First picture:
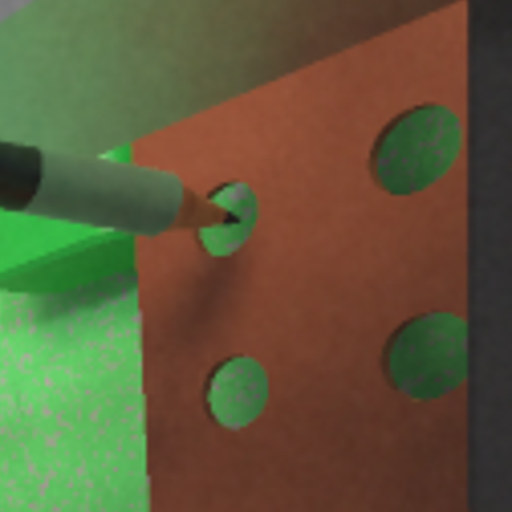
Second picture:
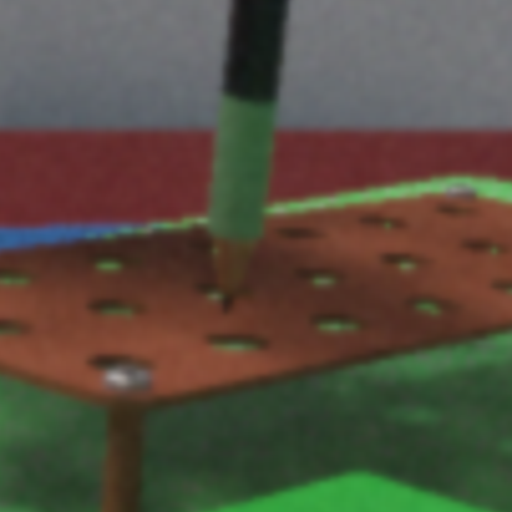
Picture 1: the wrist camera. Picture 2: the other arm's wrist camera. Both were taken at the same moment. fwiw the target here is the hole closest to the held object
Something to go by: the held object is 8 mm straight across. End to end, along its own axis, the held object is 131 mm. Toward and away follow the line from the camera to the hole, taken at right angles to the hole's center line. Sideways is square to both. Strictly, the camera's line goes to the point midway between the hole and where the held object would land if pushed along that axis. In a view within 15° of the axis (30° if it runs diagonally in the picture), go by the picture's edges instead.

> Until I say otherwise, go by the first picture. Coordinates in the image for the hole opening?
[224, 219]

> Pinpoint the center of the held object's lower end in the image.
[238, 220]

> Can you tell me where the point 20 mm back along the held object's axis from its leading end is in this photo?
[109, 195]

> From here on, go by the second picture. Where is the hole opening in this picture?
[237, 341]

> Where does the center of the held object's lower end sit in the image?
[225, 313]

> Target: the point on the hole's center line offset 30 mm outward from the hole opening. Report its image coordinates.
[252, 132]

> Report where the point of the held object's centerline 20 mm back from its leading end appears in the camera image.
[240, 181]

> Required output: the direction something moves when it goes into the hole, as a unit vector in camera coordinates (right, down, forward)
[-0.10, 0.94, 0.33]

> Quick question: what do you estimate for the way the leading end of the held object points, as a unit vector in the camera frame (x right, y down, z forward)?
[-0.14, 0.88, 0.46]

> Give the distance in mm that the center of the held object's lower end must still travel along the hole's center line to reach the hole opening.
3.0 mm

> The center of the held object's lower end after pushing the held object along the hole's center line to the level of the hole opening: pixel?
[224, 333]

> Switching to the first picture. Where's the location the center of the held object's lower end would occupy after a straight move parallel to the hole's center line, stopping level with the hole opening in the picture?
[254, 223]

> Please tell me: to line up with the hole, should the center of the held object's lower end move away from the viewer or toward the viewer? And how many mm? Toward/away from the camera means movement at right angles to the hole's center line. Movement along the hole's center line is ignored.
away, 4.7 mm

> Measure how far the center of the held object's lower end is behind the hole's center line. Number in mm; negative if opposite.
-4.7

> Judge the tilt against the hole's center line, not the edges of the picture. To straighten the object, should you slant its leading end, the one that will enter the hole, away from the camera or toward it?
away

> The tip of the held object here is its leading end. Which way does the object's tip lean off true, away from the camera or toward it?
Toward
